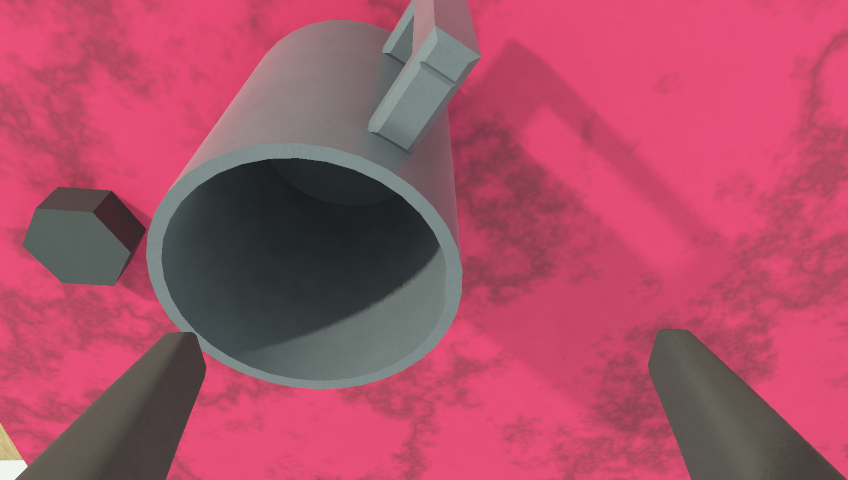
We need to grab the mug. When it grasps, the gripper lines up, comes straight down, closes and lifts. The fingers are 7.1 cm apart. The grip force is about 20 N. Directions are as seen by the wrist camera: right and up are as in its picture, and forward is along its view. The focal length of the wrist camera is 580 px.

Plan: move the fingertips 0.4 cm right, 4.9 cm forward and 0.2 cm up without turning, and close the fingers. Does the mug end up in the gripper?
No

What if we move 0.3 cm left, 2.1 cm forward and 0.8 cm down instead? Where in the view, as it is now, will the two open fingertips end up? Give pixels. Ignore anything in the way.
(229, 371) and (596, 369)

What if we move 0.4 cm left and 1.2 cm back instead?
(140, 368) and (660, 365)

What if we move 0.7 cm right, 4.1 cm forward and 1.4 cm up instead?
(301, 256) and (612, 254)
